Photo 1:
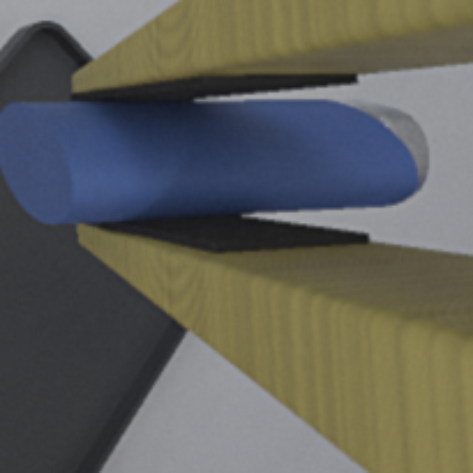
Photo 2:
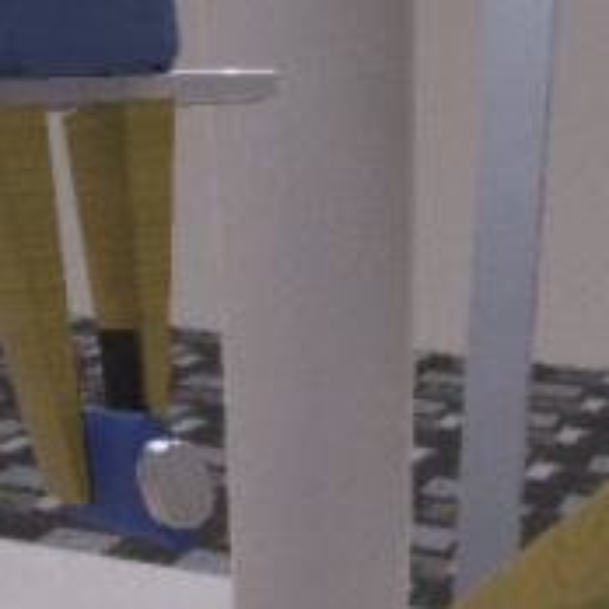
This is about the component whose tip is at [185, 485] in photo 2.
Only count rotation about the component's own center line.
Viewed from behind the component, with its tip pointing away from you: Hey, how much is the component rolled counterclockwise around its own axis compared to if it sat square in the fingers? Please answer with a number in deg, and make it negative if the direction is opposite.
-13
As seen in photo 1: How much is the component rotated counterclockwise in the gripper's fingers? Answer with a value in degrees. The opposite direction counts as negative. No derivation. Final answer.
-13
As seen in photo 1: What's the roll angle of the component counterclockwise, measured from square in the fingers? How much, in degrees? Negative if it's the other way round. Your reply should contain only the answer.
-13
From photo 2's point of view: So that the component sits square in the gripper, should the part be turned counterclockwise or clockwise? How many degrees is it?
Clockwise, 13°
